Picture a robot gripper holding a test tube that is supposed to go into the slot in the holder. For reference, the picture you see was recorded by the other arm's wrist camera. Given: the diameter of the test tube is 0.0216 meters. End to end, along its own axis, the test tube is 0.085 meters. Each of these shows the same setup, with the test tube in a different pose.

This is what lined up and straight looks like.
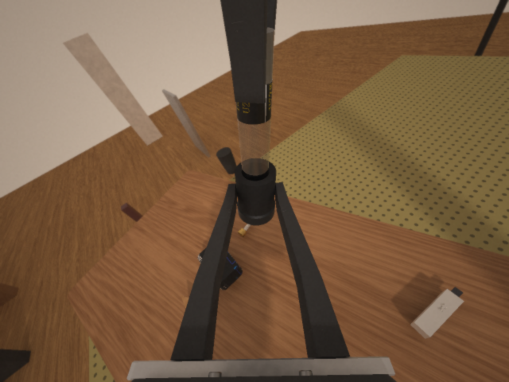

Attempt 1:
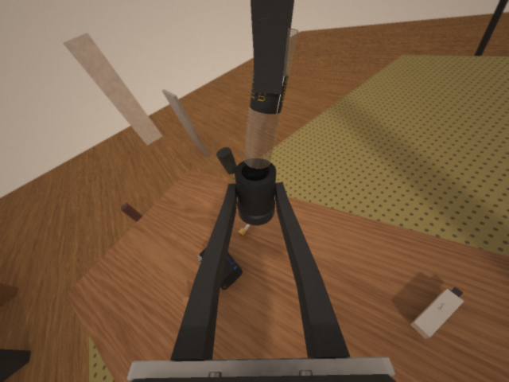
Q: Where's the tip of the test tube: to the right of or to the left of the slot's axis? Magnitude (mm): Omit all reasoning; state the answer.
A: Right, 1 mm
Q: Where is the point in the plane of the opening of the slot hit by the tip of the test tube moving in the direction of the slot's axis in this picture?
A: (256, 166)
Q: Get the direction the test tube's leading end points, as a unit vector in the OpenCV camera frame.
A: [-0.13, 0.76, 0.64]

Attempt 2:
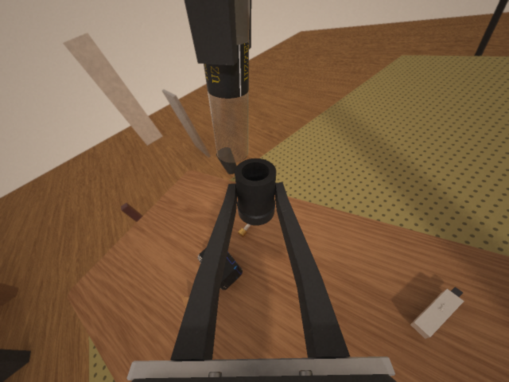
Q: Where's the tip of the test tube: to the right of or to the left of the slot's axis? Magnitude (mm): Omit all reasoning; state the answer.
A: Left, 16 mm
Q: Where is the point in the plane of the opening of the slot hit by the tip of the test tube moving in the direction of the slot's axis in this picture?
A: (236, 178)
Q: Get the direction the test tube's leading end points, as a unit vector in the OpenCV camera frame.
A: [-0.03, 0.65, 0.76]

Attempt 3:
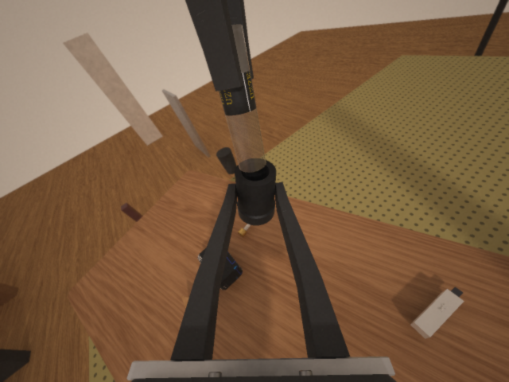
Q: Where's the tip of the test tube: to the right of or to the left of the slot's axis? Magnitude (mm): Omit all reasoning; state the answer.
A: Left, 2 mm
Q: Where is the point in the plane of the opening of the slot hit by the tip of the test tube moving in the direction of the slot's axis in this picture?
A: (253, 171)
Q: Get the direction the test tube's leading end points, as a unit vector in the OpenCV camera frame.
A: [0.19, 0.81, 0.56]
